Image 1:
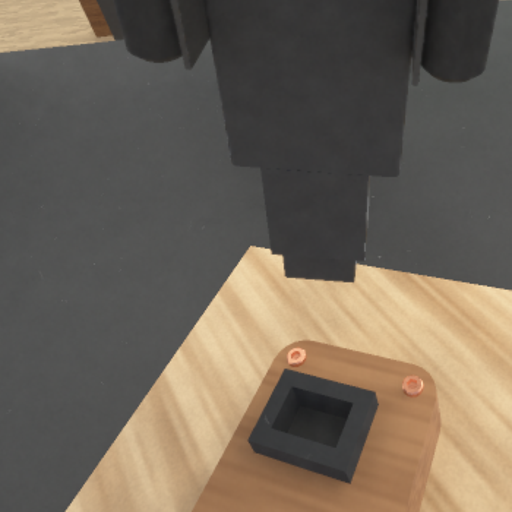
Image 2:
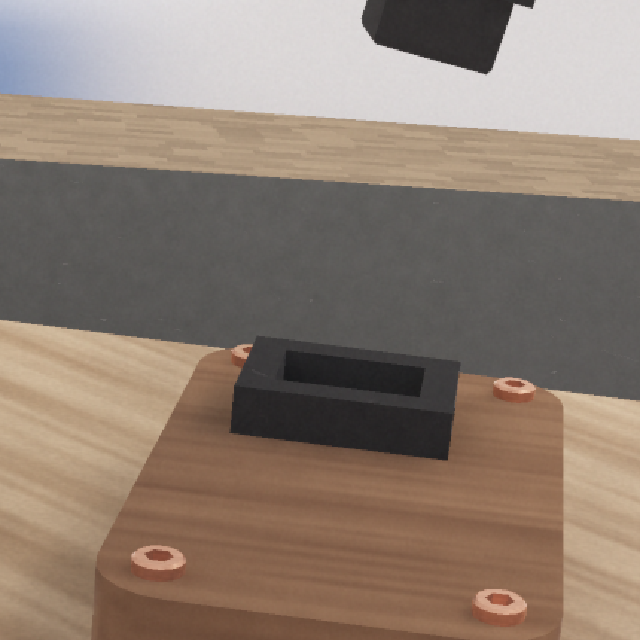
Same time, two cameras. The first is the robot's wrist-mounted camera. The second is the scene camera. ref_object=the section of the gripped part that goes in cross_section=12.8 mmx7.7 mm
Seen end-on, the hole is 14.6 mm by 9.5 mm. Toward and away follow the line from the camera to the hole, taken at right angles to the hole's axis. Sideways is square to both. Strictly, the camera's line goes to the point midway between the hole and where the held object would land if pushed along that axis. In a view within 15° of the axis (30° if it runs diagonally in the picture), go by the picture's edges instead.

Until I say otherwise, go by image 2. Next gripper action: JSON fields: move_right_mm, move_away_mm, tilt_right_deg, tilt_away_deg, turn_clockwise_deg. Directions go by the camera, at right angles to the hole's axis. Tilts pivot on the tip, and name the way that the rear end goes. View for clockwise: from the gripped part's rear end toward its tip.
{"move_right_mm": -3.8, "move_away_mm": -13.9, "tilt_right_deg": -12, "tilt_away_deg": 1, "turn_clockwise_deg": 16}
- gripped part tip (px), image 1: (322, 264)
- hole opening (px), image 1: (312, 415)
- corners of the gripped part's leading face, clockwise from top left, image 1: (293, 246), (356, 251), (352, 282), (286, 277)
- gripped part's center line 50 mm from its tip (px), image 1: (314, 21)
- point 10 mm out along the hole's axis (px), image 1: (301, 388)
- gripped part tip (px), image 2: (424, 50)
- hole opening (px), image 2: (351, 373)
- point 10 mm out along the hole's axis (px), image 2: (361, 279)
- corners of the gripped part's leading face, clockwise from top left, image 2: (362, 25), (470, 56), (486, 75), (375, 43)
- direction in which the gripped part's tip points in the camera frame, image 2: [-0.31, 0.88, 0.35]
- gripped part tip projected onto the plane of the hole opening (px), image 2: (391, 336)
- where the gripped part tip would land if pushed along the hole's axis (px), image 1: (351, 359)
